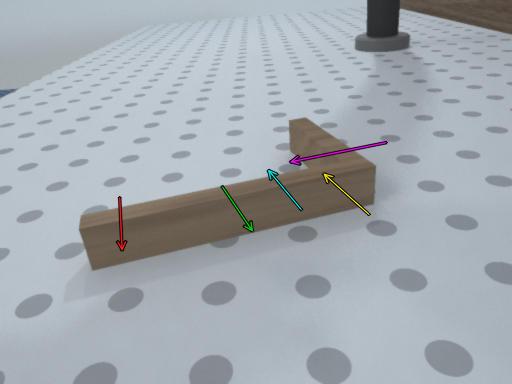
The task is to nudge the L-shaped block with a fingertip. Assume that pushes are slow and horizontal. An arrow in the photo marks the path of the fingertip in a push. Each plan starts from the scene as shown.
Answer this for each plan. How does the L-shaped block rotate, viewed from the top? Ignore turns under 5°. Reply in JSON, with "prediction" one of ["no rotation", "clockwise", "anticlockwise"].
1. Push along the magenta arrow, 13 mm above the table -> {"prediction": "anticlockwise"}
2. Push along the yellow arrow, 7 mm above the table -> {"prediction": "anticlockwise"}
